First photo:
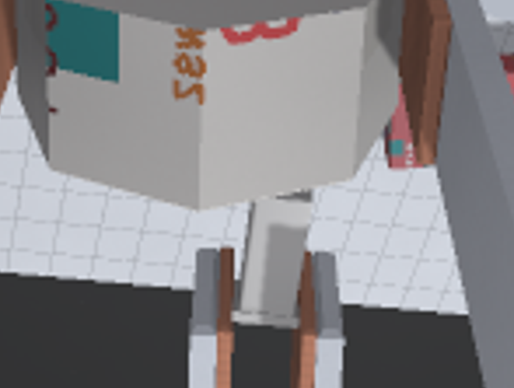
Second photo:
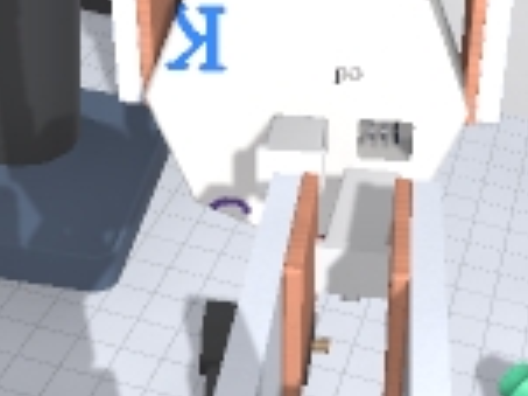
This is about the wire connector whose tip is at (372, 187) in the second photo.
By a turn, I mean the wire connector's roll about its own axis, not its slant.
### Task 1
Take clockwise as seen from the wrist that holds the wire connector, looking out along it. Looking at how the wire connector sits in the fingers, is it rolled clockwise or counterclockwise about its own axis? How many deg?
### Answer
0°
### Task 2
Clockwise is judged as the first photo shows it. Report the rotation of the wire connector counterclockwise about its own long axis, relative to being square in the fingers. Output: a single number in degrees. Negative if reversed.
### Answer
0
